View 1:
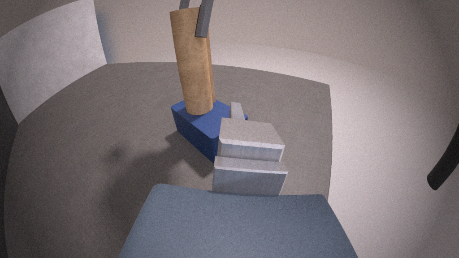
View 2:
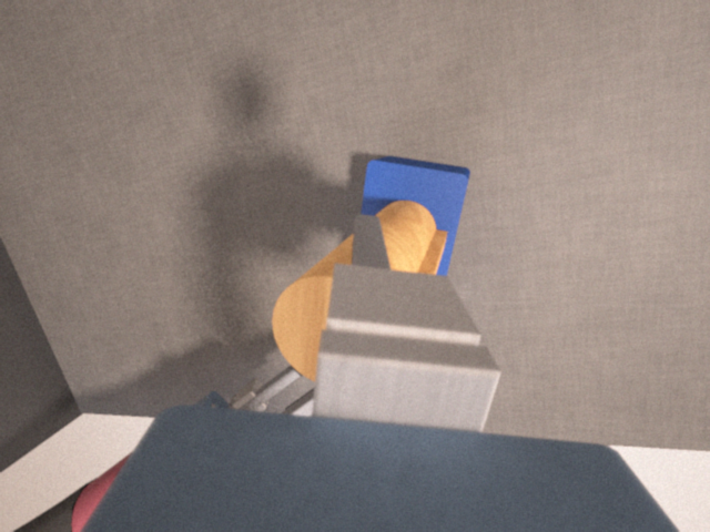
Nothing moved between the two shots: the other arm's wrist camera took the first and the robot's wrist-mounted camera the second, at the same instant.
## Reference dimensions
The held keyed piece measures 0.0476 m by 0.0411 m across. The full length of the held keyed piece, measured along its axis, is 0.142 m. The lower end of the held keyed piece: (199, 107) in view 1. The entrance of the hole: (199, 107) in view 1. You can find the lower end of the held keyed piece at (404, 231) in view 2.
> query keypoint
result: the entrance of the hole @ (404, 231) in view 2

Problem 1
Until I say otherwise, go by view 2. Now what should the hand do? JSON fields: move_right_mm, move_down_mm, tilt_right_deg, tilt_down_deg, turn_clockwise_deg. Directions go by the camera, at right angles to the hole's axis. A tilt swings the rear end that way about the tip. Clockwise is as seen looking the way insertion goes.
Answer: {"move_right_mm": -0.1, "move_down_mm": 0.0, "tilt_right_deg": 0, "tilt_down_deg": 0, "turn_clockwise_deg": 0}
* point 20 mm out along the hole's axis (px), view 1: (197, 96)
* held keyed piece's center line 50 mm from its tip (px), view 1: (194, 76)
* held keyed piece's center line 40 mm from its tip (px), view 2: (392, 248)
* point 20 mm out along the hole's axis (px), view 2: (399, 239)
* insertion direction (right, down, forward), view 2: [0.30, -0.32, 0.90]
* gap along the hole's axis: 0.2 mm
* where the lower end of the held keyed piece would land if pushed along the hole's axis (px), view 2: (404, 231)
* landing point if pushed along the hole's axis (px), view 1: (199, 107)
